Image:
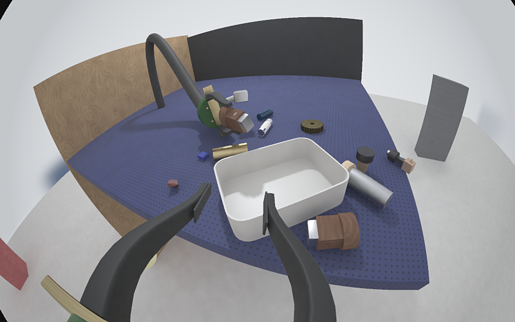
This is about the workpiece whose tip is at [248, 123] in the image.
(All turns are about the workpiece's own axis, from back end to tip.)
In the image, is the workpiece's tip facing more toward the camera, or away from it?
Toward
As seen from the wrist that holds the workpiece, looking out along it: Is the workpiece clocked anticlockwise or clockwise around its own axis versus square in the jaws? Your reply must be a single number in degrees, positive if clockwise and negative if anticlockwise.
+18
